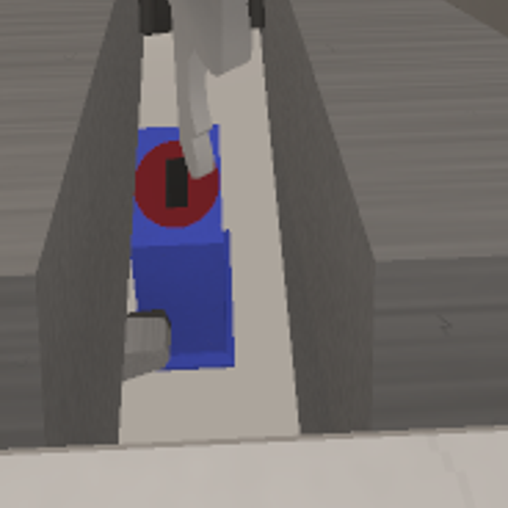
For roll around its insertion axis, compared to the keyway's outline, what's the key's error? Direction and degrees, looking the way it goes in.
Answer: Counterclockwise 25°

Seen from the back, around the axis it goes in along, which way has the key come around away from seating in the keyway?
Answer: Counterclockwise

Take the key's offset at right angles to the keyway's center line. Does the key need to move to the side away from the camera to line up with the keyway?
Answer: Yes

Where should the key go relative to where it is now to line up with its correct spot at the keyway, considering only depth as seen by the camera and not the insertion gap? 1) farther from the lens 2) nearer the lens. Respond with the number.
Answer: 1

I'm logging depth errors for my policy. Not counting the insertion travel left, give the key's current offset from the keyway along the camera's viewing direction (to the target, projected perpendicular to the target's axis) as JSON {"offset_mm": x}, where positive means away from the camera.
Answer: {"offset_mm": -3.2}

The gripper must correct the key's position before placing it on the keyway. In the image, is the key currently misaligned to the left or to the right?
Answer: To the right

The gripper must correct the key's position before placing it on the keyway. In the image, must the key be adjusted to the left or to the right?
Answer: To the left
